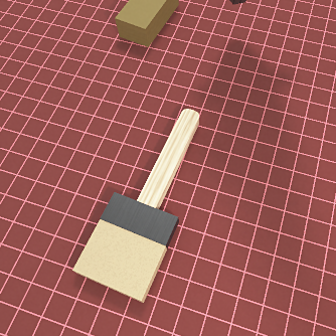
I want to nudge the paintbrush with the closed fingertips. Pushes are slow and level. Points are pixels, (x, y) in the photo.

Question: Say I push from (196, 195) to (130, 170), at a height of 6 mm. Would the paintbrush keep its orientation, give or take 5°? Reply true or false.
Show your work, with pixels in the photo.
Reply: In the photo, it goes mostly left.
The center of mass is at (144, 212).
The push's line passes above the center of mass.
Pushing left, above the center of mass, turns it counterclockwise.
Answer: false
